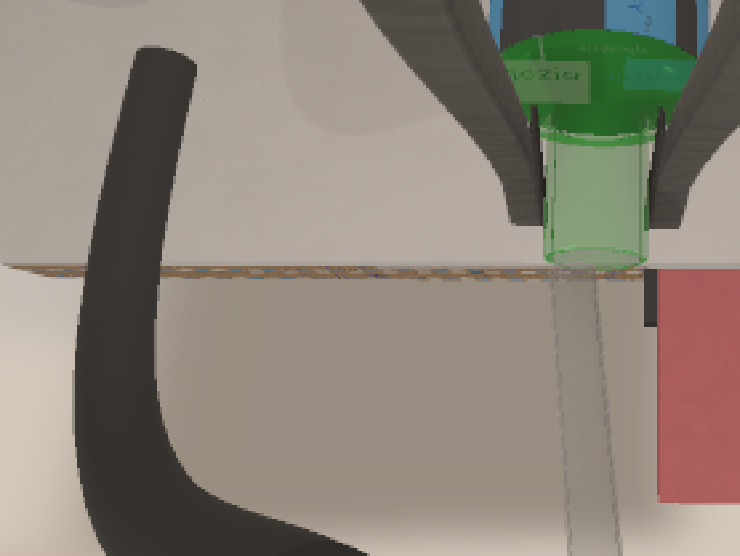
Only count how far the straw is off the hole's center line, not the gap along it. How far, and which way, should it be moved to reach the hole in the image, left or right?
4.7 mm right

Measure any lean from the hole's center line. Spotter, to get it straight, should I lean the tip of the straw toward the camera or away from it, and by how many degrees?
Toward the camera, 7°

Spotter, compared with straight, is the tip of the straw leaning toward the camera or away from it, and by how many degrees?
Away from the camera, 7°

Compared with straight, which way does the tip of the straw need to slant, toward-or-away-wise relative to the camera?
Toward the camera

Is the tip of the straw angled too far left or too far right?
Too far left

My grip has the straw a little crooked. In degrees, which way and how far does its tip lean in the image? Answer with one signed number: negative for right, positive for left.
6°
